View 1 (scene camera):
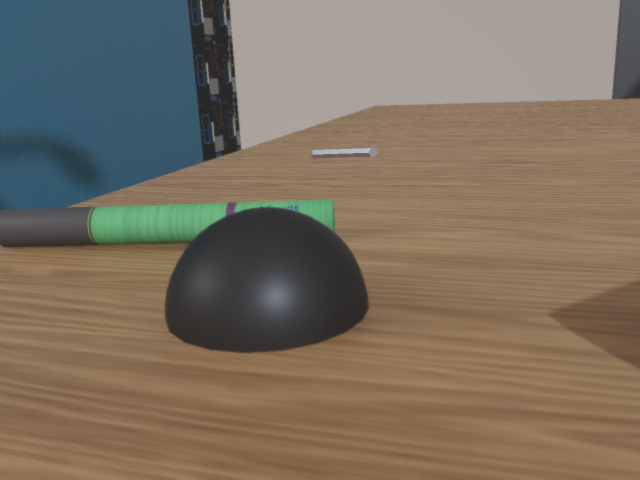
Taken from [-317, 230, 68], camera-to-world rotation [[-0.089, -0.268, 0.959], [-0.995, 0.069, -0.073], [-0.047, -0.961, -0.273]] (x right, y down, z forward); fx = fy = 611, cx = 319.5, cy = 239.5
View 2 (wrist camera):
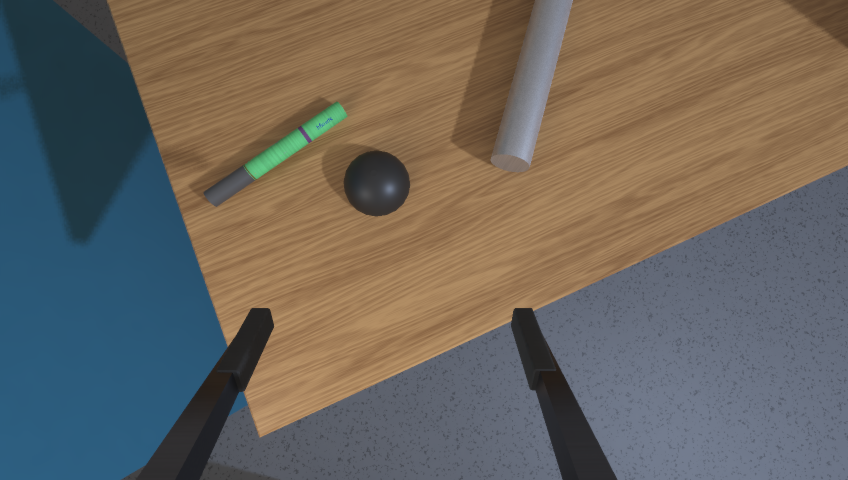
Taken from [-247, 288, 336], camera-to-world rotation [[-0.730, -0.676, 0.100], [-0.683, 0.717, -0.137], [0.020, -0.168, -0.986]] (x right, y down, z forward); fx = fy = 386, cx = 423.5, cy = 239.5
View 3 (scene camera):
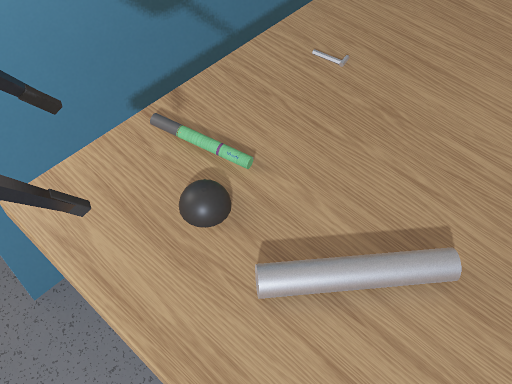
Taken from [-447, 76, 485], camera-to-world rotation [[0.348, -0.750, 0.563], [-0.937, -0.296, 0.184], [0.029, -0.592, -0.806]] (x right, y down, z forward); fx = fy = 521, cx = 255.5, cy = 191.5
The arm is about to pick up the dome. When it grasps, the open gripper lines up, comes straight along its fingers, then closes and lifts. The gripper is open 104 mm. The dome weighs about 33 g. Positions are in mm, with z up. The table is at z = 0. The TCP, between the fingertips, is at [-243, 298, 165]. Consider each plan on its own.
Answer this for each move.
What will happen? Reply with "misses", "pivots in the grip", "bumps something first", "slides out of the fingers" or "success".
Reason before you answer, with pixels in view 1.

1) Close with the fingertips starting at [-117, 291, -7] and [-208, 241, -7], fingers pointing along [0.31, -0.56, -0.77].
Open fingertips: [98, 308] and [236, 457]
Their height above the table: -7 mm
Way in: a finger hits the table at [188, 468].
Answer: bumps something first

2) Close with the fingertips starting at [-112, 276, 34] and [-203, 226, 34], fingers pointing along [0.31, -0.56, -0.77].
Open fingertips: [129, 182] and [296, 250]
Their height above the table: 34 mm
Way in: clear.
Between the pads: nothing. They close 10 mm short of it.
Answer: misses
